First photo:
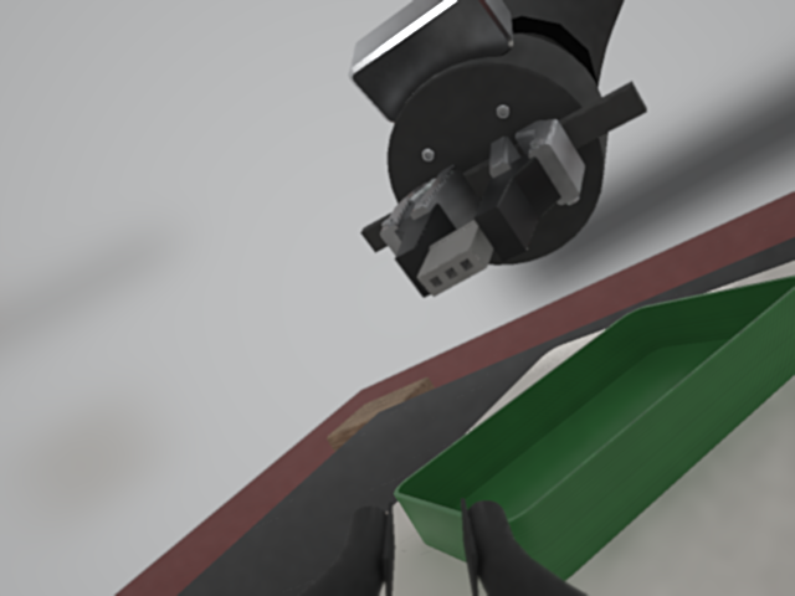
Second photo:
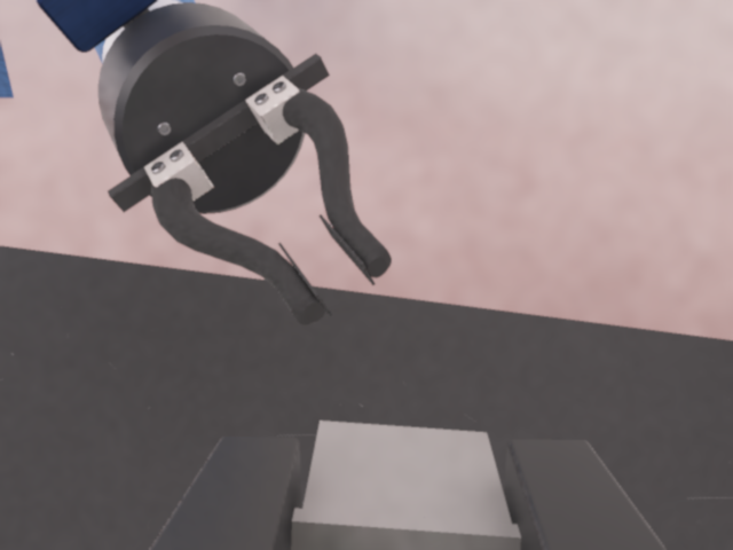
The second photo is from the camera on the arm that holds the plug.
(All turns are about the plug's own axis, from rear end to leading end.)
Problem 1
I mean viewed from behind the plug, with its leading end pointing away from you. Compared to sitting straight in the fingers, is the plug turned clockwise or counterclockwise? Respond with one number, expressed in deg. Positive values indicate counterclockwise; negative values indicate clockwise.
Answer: -4.0

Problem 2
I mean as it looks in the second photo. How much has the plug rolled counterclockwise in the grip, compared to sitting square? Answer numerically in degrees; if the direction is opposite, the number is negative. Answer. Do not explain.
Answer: -4.0
